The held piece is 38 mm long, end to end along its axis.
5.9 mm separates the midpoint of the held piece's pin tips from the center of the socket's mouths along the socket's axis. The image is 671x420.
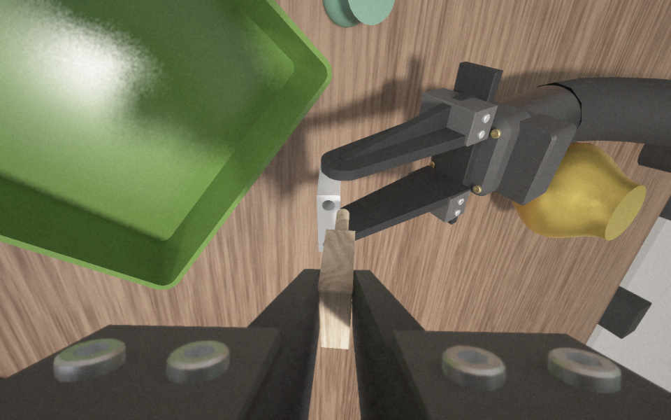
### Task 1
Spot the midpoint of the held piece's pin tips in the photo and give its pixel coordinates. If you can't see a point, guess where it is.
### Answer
(342, 232)
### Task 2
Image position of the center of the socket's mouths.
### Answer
(328, 226)
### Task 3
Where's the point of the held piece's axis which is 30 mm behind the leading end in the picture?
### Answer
(336, 299)
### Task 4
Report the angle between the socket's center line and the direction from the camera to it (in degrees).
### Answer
40°
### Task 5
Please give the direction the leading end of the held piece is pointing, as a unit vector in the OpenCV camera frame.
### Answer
[0.08, -0.66, 0.75]
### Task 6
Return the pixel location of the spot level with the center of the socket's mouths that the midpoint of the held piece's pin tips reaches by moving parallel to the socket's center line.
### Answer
(342, 222)
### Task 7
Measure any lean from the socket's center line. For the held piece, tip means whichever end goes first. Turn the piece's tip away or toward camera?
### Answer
away
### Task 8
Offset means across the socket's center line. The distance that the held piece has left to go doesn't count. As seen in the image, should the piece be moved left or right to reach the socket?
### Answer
Left
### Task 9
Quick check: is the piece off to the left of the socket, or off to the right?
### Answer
It's off to the right.
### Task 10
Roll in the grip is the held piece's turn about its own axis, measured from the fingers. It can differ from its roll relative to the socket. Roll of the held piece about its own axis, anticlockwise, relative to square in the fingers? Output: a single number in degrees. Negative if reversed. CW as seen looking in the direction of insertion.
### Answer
0
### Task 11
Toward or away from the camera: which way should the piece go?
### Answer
Away from the camera
